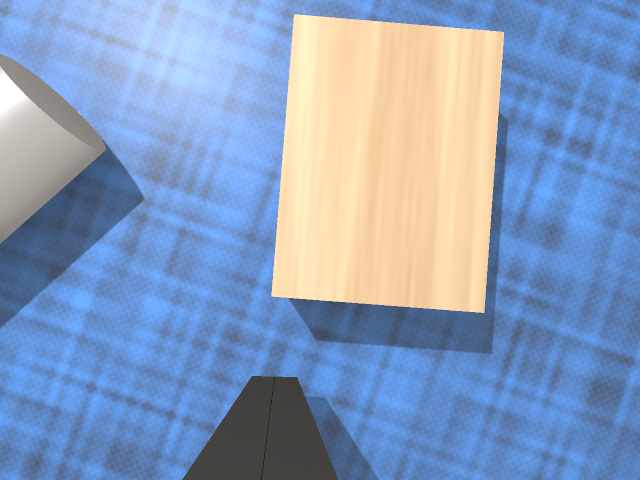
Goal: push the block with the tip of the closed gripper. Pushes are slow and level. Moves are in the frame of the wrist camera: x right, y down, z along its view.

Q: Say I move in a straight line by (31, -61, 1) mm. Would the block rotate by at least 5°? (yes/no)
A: no

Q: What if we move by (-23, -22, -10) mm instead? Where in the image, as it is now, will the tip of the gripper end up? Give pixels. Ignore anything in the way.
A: (184, 320)
